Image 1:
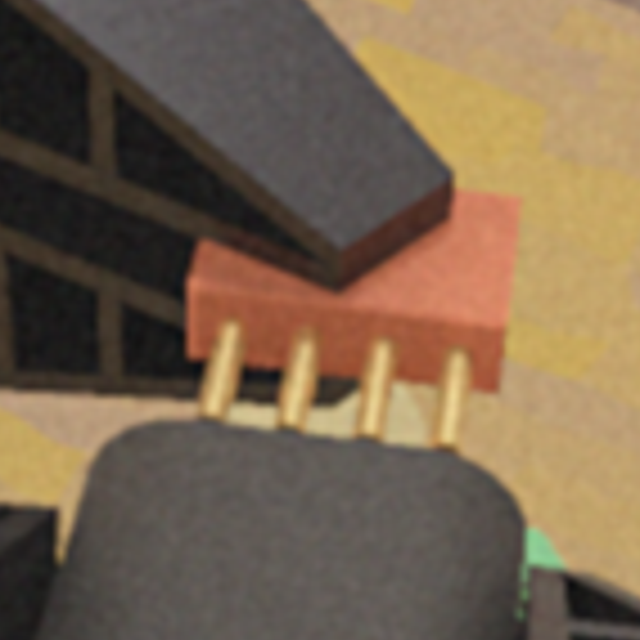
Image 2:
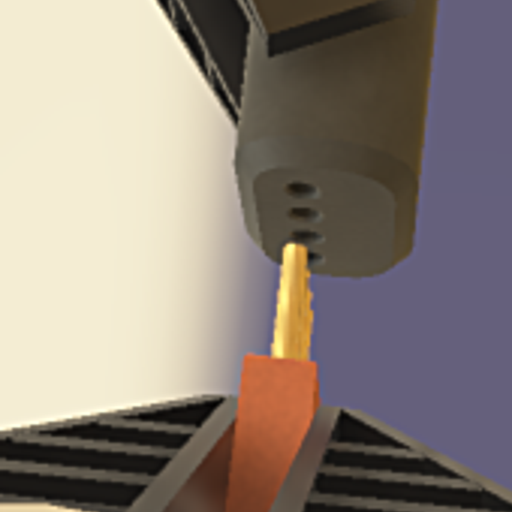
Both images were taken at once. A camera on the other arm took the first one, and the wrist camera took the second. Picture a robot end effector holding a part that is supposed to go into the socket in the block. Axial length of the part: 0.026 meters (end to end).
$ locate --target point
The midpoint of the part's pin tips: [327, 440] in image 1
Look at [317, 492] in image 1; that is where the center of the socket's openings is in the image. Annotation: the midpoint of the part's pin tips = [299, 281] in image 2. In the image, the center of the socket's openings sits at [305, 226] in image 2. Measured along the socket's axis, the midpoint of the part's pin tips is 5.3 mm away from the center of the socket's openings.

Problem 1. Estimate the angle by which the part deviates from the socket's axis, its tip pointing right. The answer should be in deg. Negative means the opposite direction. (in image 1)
0
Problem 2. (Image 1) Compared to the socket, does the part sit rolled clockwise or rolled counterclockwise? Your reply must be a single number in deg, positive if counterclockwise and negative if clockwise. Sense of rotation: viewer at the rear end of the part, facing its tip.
0
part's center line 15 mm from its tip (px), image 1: [353, 304]
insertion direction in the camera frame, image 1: [-0.05, 0.74, -0.67]
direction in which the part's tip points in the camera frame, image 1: [-0.05, 0.74, -0.67]
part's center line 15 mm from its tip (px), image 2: [281, 441]
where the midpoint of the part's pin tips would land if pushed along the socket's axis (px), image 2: [305, 226]
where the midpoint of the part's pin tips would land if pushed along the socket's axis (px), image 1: [317, 492]
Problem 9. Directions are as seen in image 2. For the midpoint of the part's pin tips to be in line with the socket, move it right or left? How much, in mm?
0.0 mm
